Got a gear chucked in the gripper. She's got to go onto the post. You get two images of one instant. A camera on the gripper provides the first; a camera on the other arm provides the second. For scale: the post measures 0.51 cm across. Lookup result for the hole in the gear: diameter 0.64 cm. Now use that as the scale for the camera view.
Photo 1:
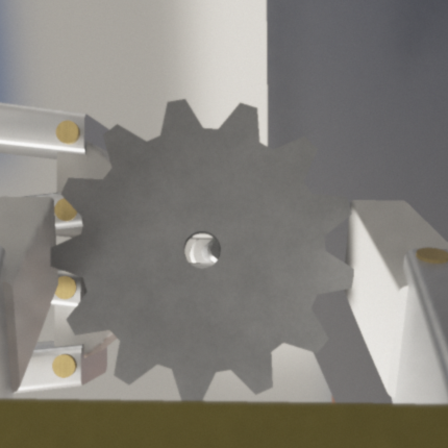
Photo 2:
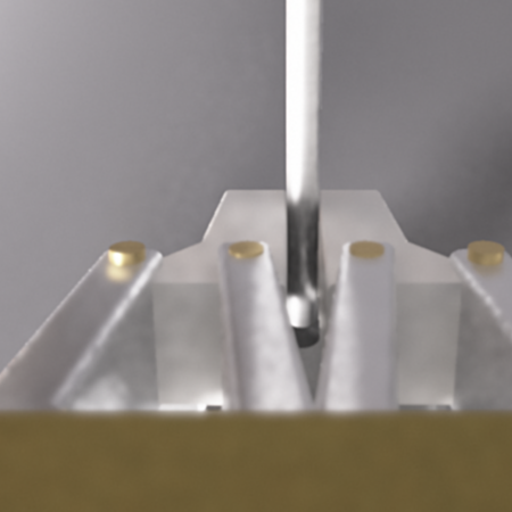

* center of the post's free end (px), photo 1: [221, 249]
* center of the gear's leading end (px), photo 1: [202, 251]
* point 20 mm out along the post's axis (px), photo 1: [226, 248]
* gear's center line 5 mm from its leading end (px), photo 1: [202, 250]
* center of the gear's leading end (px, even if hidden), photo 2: [300, 336]
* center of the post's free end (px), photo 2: [301, 320]
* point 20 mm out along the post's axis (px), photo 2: [300, 412]
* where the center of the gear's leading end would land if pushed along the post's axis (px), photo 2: [300, 333]
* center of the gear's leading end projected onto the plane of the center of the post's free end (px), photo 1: [202, 251]
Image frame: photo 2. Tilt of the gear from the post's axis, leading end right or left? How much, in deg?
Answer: left, 1°
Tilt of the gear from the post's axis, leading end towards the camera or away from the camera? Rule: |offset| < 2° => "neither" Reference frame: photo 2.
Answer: neither
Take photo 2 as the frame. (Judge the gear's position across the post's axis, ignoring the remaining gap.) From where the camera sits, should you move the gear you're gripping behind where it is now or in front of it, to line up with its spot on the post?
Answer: Behind
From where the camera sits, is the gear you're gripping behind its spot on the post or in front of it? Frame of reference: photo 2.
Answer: In front
